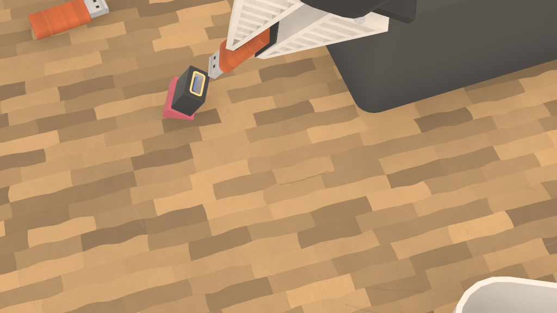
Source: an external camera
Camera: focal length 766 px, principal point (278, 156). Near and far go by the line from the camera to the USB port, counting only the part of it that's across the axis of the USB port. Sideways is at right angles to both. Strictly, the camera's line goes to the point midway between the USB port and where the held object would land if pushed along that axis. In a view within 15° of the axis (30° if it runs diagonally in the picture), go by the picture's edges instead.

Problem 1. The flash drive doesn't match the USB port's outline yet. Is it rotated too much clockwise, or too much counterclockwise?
It's rotated too much counterclockwise.
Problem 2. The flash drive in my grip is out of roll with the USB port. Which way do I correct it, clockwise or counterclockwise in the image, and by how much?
Clockwise, by 7°.
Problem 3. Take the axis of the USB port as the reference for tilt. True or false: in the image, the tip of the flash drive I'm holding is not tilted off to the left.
False
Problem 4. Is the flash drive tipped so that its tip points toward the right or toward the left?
Its tip points toward the left.
